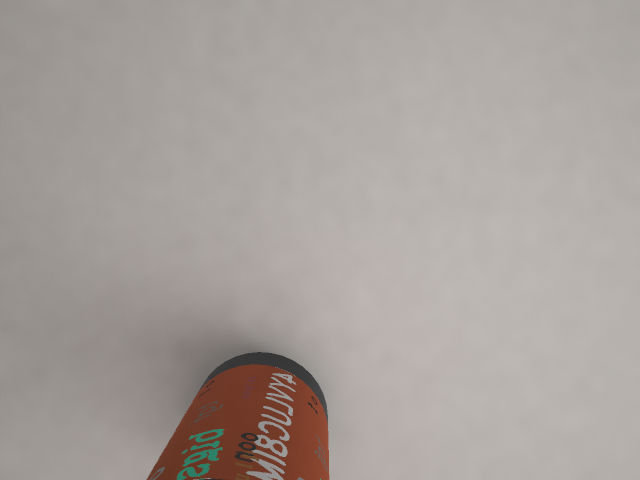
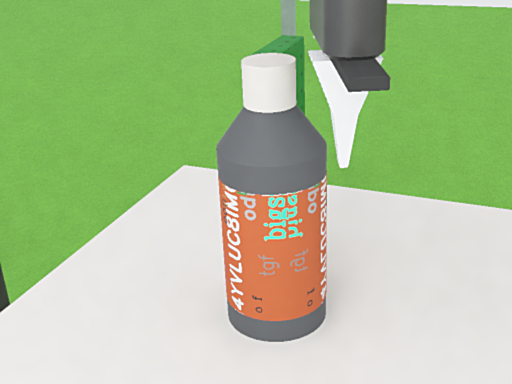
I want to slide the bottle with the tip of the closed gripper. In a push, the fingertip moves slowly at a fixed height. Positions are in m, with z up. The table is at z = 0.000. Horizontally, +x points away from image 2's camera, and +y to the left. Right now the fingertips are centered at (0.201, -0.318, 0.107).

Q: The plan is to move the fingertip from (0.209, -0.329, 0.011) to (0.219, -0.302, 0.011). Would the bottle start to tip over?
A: No.
